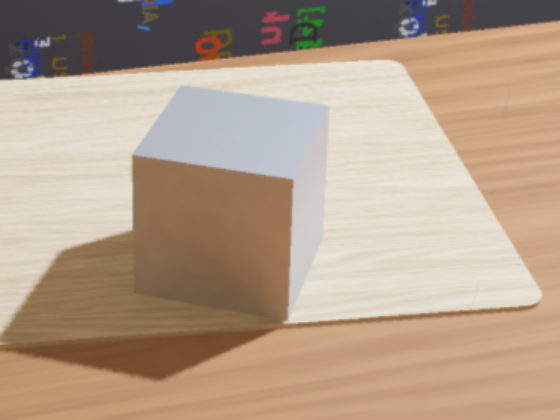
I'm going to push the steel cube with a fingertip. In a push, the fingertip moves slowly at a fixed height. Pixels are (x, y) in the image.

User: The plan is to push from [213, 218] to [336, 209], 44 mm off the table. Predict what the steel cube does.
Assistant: It slides, and turns counterclockwise by about 10° (seen from above).
